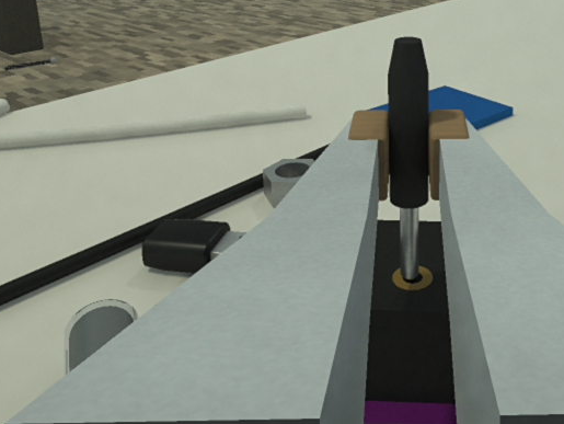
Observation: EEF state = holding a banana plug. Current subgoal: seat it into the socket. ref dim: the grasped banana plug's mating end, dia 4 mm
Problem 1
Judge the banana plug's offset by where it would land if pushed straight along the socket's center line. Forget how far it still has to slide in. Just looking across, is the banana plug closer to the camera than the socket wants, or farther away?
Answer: closer
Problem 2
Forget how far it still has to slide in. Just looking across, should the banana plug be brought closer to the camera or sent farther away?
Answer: farther away
